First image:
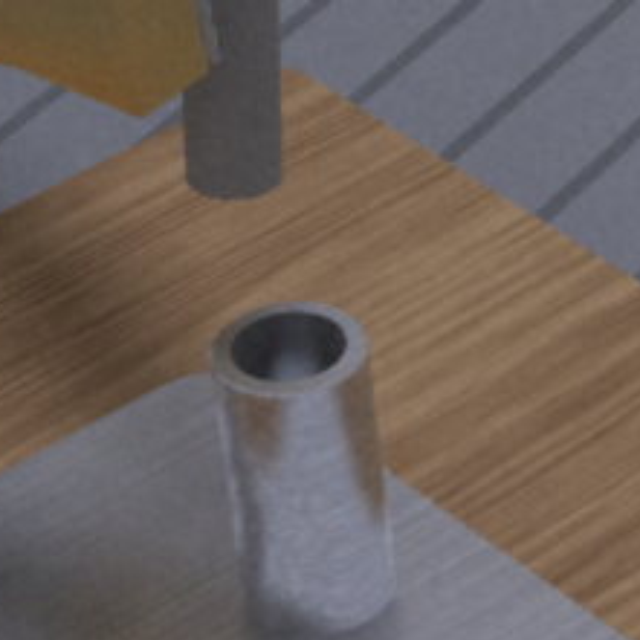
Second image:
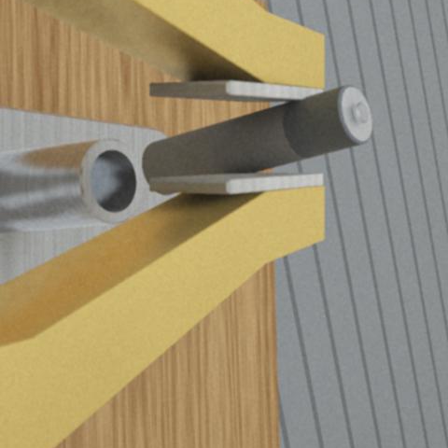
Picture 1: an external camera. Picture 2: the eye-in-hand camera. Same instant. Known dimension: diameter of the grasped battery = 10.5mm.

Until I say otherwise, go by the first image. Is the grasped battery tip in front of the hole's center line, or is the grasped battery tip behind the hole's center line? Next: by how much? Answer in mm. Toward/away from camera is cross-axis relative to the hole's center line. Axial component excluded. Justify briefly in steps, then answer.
The first image: tip at (234, 179), hole at (288, 346)
The second image: tip at (160, 168), hole at (114, 181)
Let g be the gap along the axis, d the offset away from the first image's camera, and s the offset to the right in the first image
s ≈ -3.4 mm
In the first image it looks 18.5 mm out along the axis: 0.81 g + 0.59 d = 18.5
In the second image it looks 8.5 mm out along the axis: 0.72 g - 0.53 d + 0.45 s = 8.5
Solving: g = 18.4 mm, d = 6.1 mm
So: Behind, 6.1 mm

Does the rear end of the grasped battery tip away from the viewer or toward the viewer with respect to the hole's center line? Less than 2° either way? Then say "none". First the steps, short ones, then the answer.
If it were straight, the grasped battery would be seen about 56° from end-on
It's seen about 62° from end-on
Its rear end leans 62 - 56 = 6° away from the viewer, so its tip points toward the viewer
So: Away

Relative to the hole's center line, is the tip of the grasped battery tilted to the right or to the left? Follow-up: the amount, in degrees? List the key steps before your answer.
Tip at (234, 179)
20 mm back along its center line: (229, 9)
If it were straight, that would be at (212, 19)
The difference has a component of 17.6 px to the right
At about 9.58 px/mm, that's 17.6 / 9.58 = 1.8 mm
Its rear end leans asin(1.8 / 20) = 5° that way, so its tip points to the left
So: Left, 5°
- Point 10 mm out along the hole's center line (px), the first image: (278, 271)
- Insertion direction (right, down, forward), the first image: [0.05, 0.75, 0.66]
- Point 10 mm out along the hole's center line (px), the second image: (152, 177)
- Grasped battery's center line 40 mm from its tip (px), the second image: (337, 119)
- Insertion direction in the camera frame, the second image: [-0.91, 0.10, 0.40]
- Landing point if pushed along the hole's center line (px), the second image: (87, 176)
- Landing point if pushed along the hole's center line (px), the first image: (253, 317)

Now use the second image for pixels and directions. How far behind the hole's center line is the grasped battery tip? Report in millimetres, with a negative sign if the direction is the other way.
-7.0

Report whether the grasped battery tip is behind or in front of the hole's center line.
In front
